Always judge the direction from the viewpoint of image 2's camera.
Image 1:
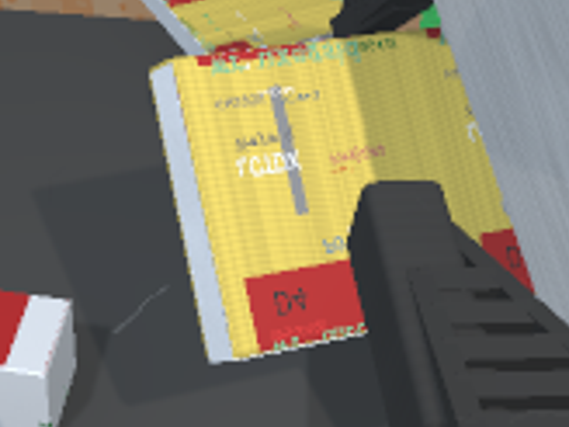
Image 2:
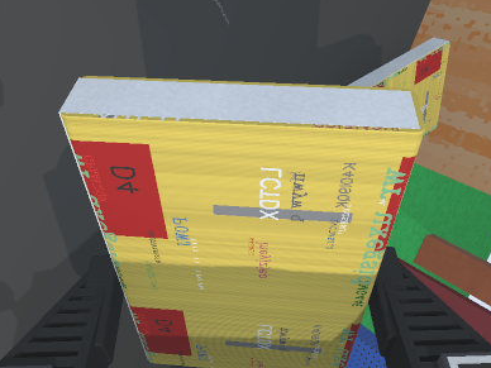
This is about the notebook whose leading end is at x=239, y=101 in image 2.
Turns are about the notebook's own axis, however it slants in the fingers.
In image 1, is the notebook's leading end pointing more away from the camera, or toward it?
toward
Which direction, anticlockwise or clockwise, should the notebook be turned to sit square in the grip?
anticlockwise
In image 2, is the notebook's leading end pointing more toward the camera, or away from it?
toward
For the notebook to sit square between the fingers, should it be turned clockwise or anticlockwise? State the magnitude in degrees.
anticlockwise, 6.7°
